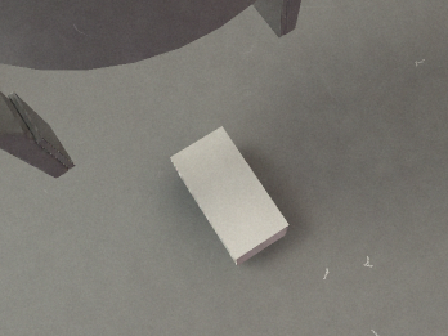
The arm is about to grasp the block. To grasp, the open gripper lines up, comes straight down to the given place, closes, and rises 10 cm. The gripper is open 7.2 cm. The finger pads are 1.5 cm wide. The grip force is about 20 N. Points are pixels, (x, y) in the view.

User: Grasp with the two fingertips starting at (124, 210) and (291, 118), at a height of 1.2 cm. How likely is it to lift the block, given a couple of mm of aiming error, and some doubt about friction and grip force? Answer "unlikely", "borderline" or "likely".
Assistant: likely
